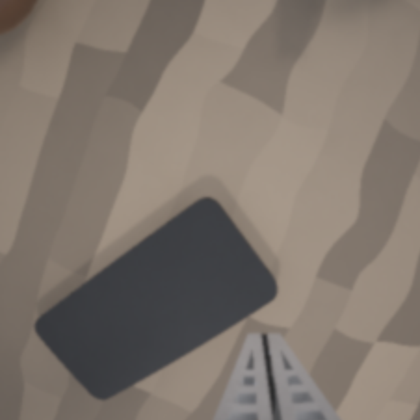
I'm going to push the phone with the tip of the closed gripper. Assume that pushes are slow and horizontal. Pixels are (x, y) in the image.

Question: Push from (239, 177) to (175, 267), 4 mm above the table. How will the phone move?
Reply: It slides along with almost no turn.
